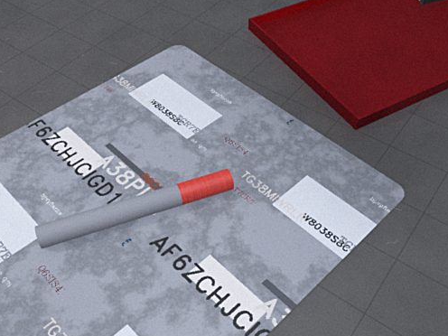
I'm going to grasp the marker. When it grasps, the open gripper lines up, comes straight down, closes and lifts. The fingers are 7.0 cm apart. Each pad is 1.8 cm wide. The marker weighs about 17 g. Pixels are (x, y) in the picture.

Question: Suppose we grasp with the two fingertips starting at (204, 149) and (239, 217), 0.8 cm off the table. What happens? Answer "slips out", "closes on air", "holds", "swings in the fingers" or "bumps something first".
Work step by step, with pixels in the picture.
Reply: Way in: clear.
The fingers overlap it by 0.8 cm from their tips.
Width at the pads: 1.5 cm
Once gripped, the pads press on it about 5° from head-on.
Weight: about 17 g
Center of mass: (139, 206), 6.3 cm horizontally from the middle of where it's gripped
The pads can hold that.
Answer: holds
